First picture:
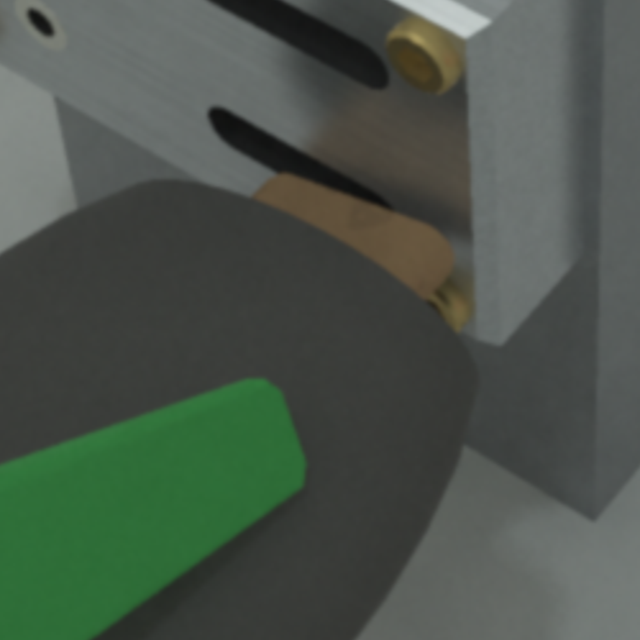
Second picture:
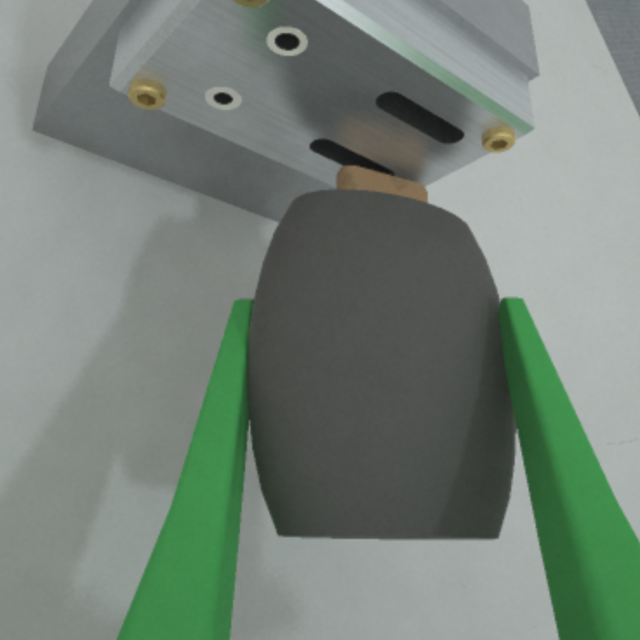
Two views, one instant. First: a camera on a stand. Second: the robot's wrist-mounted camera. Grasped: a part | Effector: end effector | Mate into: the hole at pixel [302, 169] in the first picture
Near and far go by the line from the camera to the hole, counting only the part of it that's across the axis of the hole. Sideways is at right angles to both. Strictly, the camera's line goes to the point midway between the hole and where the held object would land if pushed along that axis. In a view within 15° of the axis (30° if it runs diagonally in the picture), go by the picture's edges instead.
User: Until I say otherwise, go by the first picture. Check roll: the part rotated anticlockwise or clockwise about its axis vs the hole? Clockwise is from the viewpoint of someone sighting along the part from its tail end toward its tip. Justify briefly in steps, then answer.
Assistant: Across its tip, its midline runs from (279, 187) to (452, 251)
Matched to the hole, that would run from (274, 168) to (455, 271)
So it's rolled about 14° anticlockwise
Answer: Anticlockwise

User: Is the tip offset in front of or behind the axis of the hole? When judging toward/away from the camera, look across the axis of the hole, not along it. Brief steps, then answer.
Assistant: The first picture: tip at (363, 218), hole at (302, 169)
The second picture: tip at (382, 180), hole at (353, 161)
Let g be the gap along the axis, d the offset away from the first picture's camera, and s the offset to the right in the first picture
s ≈ 7.4 mm
In the first picture it looks -0.8 mm out along the axis: 0.88 g + 0.47 d - 0.01 s = -0.8
In the second picture it looks 6.7 mm across the axis (right is positive): -0.95 d + 0.32 s = 6.7
Solving: g = 1.6 mm, d = -4.6 mm
Answer: In front

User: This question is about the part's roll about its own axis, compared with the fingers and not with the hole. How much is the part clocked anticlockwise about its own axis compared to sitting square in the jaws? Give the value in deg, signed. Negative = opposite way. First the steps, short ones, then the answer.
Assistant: Across its tip, its midline runs from (279, 187) to (452, 251)
Square in the fingers, that would run from (300, 226) to (430, 210)
So it's rolled about 26° clockwise
Answer: -26
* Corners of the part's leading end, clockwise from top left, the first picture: (271, 167), (445, 231), (458, 271), (286, 207)
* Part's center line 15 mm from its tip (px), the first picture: (262, 324)
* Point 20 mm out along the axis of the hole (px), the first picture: (166, 306)
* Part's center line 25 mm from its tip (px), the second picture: (385, 282)
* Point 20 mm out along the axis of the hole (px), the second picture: (353, 242)
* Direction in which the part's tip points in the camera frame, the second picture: [0.00, -0.90, 0.43]
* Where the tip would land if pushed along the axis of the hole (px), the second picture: (382, 173)
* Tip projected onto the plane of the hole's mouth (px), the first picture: (374, 207)

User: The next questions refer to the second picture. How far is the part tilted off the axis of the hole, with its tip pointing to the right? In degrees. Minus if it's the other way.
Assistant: 0

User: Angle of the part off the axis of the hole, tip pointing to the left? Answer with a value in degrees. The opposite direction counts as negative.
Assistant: 0
